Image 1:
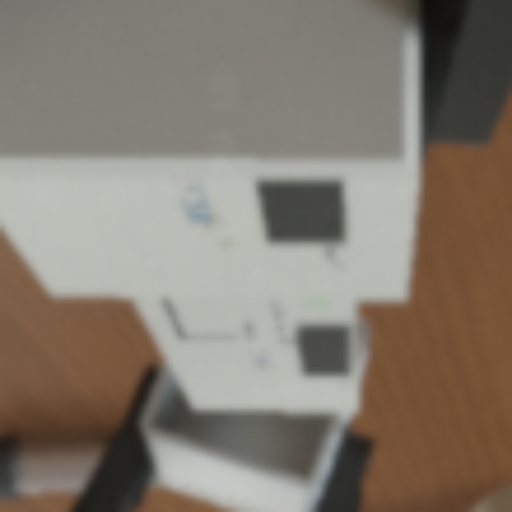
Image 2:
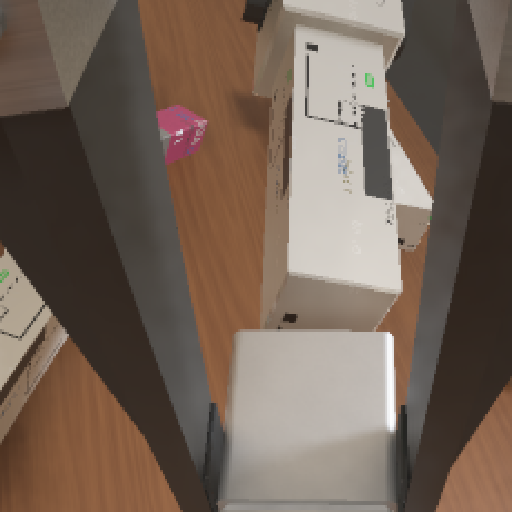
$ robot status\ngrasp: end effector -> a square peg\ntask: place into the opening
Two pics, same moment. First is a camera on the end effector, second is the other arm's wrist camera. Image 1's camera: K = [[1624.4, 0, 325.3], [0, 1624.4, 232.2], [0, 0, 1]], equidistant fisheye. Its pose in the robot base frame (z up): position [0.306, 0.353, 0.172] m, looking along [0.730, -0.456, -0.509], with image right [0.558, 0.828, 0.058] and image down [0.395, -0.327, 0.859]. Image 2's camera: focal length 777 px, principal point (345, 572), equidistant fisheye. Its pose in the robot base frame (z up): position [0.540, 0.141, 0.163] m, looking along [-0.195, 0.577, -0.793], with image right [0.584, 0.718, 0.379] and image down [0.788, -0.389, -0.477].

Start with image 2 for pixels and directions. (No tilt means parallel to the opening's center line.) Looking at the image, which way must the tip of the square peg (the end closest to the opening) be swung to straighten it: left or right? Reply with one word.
left
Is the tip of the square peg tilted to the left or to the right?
The tip is tilted to the right.
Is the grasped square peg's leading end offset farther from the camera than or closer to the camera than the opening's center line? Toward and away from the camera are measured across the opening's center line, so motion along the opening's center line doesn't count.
Farther
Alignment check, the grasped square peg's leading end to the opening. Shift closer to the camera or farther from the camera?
Closer
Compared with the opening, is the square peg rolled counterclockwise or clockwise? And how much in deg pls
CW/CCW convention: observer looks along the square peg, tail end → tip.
18 deg counterclockwise
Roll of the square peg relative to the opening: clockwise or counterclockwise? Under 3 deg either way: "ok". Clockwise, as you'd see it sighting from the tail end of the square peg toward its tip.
Counterclockwise
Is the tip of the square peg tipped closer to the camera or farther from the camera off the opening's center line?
Farther
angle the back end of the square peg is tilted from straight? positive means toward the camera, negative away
+4°
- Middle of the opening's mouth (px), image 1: (256, 376)
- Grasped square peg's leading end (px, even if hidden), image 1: (278, 332)
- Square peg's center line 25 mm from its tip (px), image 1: (267, 286)
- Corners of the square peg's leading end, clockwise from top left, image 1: (204, 257), (355, 259), (353, 408), (199, 406)
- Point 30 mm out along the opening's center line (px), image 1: (254, 317)
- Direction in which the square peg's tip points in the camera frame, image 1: [0.02, 0.28, 0.96]
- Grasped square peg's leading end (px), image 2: (328, 314)
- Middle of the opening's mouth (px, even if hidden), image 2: (314, 375)
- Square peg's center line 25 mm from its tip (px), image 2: (327, 219)
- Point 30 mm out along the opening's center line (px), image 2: (318, 254)
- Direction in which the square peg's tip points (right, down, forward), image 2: [0.02, 0.96, -0.26]
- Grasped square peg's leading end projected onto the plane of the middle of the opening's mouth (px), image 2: (326, 384)
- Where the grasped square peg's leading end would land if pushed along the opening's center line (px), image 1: (277, 363)
